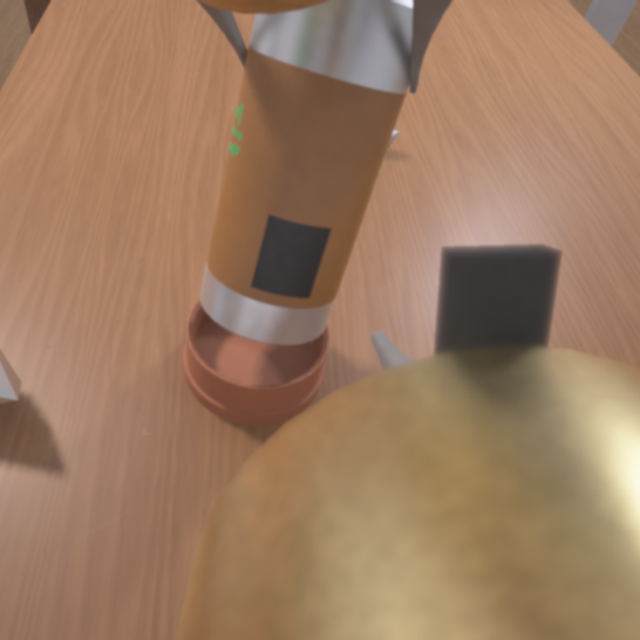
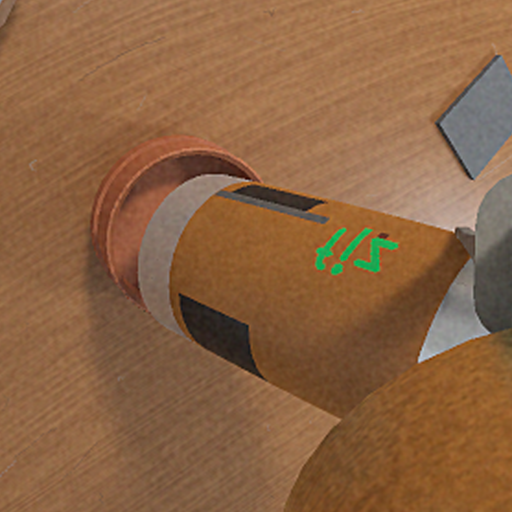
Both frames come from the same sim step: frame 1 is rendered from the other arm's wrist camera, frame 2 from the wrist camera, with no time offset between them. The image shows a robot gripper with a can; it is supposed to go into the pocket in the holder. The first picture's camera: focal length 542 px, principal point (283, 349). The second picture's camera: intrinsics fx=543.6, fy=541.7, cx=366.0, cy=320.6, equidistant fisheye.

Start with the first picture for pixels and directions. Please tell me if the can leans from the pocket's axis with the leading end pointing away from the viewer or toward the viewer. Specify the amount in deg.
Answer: Toward, 19°
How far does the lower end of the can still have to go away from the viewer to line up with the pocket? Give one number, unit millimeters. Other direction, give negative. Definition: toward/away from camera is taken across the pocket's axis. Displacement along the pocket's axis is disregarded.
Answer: 3.1
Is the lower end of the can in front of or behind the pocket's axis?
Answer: In front
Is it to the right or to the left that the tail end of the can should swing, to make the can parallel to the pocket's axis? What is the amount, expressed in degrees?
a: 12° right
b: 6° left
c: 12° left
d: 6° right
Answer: b
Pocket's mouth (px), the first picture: (259, 328)
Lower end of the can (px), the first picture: (263, 311)
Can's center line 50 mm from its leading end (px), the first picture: (288, 218)
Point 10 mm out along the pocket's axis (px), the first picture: (261, 316)
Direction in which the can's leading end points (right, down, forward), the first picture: [-0.25, 0.82, 0.52]
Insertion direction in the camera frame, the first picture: [-0.13, 0.62, 0.78]
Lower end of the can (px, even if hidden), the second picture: (202, 253)
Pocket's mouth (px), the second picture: (194, 237)
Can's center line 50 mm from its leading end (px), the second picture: (296, 289)
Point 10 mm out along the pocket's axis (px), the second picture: (202, 244)
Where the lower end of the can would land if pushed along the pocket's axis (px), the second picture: (188, 241)
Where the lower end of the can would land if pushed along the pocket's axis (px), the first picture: (259, 333)
